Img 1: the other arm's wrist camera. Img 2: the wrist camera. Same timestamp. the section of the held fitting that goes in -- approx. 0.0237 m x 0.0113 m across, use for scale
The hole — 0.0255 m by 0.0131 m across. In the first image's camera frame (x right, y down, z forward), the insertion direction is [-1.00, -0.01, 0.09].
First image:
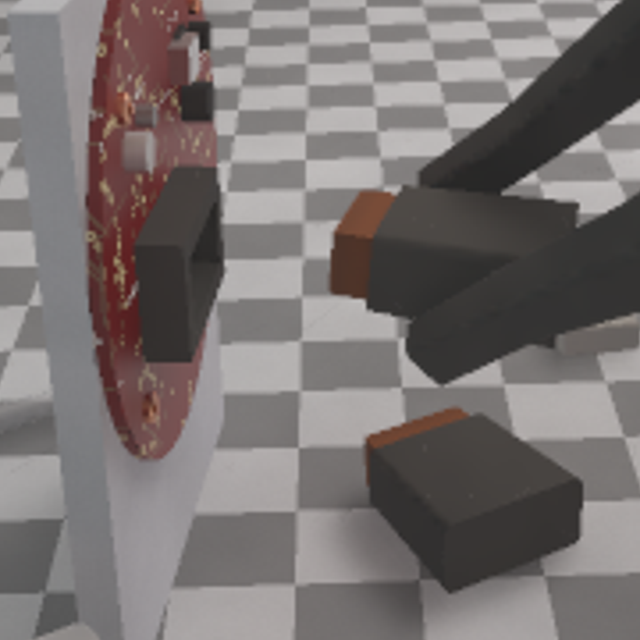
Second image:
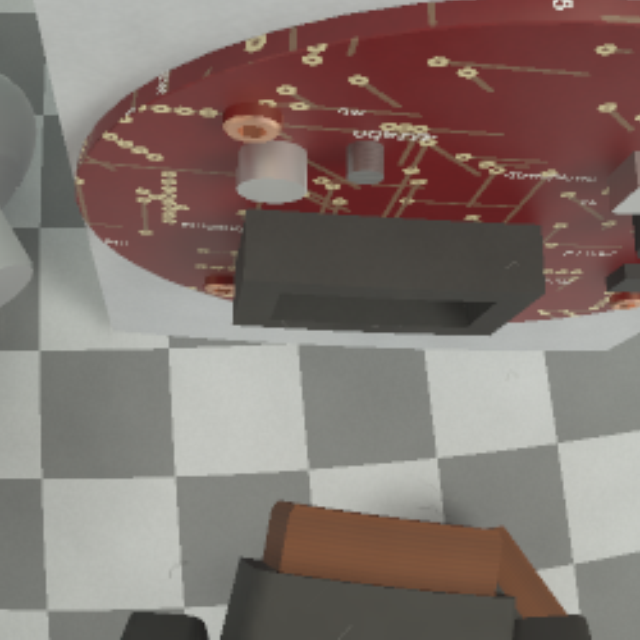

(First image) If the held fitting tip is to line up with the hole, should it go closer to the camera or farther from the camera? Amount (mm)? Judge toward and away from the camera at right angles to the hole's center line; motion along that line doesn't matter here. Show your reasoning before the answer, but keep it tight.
The first image: leading end at x=344, y=239, hole at x=205, y=260
The second image: leading end at x=386, y=516, hole at x=379, y=312
Let g be the gap along the axis, d the offset away from the first image's camera, and s the offset downward in the first image
s ≈ -4.2 mm
In the first image it looks 24.3 mm out along the axis: 0.98 g + 0.19 d = 24.3
In the second image it looks 0.8 mm across the axis (right is positive): 0.8 d - 0.6 s = 0.8
Solving: g = 25.2 mm, d = -2.2 mm
Answer: Farther, 2.2 mm

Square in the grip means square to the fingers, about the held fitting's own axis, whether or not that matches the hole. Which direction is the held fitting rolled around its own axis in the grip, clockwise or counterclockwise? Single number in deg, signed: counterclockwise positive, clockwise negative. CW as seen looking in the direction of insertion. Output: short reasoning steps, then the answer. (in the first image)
Across its leading end, its midline runs from x=342, y=267 to x=347, y=210
Square in the fingers, that would run from x=344, y=262 to x=345, y=215
So it's rolled about 18° clockwise
Answer: -18

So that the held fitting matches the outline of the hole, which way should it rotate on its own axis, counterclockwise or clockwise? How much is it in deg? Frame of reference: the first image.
Counterclockwise, 5 degrees

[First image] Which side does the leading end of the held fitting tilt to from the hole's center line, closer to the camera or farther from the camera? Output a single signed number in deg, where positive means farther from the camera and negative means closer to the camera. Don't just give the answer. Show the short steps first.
If it were straight, the held fitting would be seen about 84° from end-on
It's seen about 80° from end-on
Its back end leans 84 - 80 = 4° closer to the camera, so its leading end points farther from the camera
Answer: 4

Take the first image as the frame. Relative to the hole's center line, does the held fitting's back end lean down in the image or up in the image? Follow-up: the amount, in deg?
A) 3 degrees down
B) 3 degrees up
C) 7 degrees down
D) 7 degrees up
C

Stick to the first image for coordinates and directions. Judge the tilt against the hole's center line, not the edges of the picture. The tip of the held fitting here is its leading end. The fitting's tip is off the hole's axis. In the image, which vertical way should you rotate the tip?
Down
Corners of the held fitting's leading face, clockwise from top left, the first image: x=360, y=190, x=356, y=245, x=328, y=291, x=332, y=232
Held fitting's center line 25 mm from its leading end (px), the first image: x=485, y=260
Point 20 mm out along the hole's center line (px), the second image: x=379, y=475
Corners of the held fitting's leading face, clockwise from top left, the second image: x=278, y=500, x=464, y=525, x=498, y=530, x=296, y=504
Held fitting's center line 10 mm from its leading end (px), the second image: x=372, y=603
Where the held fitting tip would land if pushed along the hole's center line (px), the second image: x=386, y=302
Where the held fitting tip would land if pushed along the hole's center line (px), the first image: x=203, y=237
